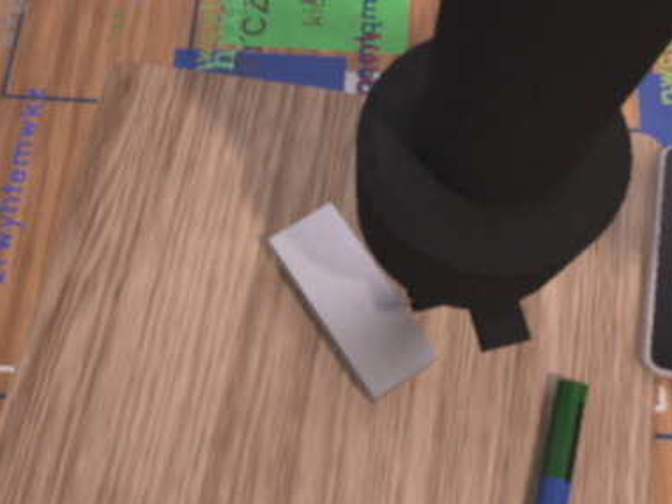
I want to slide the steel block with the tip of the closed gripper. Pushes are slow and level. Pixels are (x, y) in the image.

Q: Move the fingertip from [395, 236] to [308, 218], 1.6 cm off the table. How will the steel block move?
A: It slides, and turns counterclockwise by about 15° (seen from above).
